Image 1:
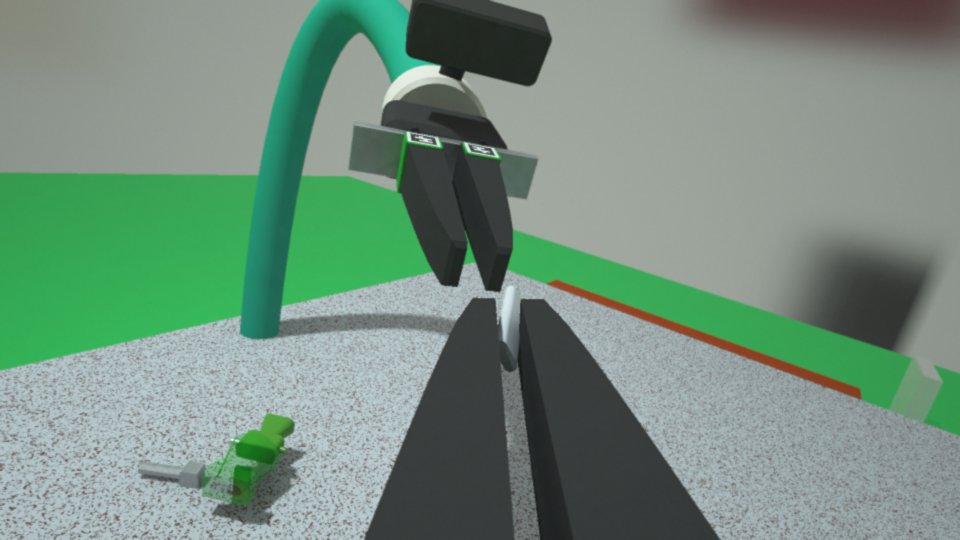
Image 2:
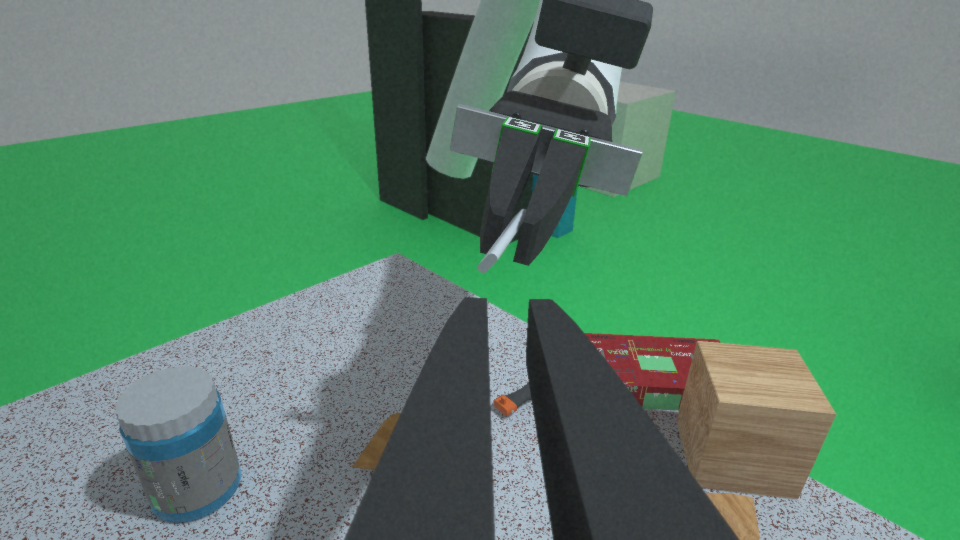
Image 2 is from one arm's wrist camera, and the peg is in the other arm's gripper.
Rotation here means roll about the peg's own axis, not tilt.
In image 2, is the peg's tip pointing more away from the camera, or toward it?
toward
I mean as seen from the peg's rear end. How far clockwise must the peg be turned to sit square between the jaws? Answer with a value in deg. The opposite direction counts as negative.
28
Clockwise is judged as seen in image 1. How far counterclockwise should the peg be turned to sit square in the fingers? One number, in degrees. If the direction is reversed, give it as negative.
-28
